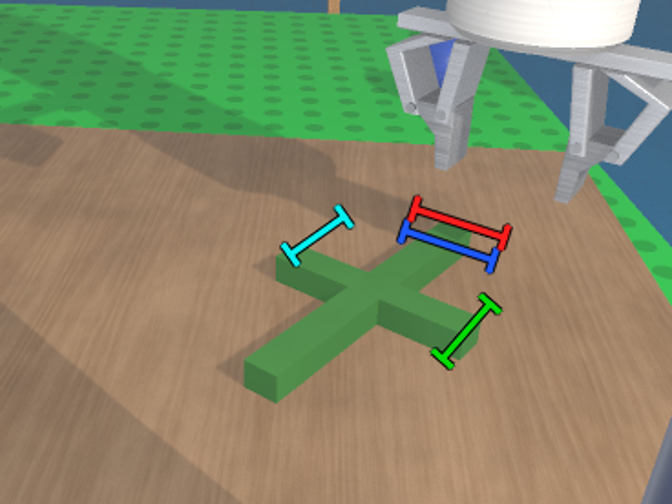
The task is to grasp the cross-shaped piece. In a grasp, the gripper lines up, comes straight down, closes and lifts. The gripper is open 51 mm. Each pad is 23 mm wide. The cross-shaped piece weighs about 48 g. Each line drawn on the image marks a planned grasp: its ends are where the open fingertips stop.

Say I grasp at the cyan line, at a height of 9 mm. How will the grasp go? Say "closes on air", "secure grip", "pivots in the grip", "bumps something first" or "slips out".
bumps something first
